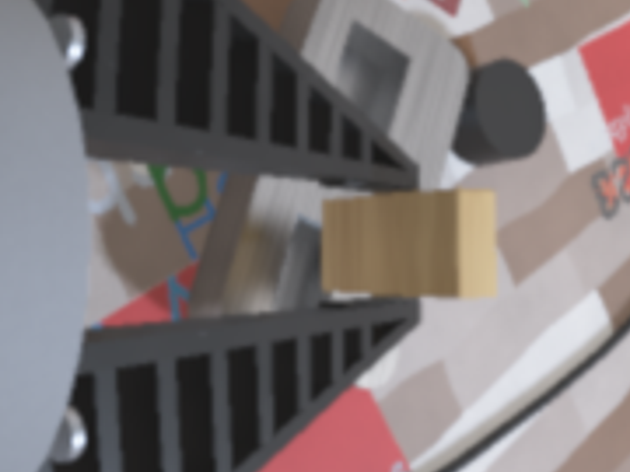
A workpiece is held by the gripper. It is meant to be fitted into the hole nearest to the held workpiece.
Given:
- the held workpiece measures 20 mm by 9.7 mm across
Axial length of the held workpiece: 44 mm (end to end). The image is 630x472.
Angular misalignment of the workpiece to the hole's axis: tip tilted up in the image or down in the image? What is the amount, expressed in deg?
Up, 4.0 deg

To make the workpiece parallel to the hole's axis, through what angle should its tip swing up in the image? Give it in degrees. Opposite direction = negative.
-4.0

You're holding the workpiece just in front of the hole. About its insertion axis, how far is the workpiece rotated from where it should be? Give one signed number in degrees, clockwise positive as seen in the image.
-21.9°

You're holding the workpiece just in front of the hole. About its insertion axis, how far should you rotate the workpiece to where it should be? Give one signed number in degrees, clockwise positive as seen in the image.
+21.9°

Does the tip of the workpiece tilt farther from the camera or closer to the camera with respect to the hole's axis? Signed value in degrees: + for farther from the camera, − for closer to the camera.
1.4

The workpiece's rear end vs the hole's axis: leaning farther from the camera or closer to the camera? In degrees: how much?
Closer, 1.4 deg
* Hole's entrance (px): x=310, y=279
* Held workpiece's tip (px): x=339, y=245
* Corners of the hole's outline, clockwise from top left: x=300, y=217, x=348, y=241, x=322, y=340, x=270, y=319
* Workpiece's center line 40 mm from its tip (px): x=463, y=243
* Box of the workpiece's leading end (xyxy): [321, 199, 358, 291]
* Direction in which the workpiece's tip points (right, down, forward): [-0.72, 0.00, 0.70]
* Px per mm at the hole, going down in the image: 4.3
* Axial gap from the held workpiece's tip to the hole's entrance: 13 mm
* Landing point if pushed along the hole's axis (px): x=306, y=250
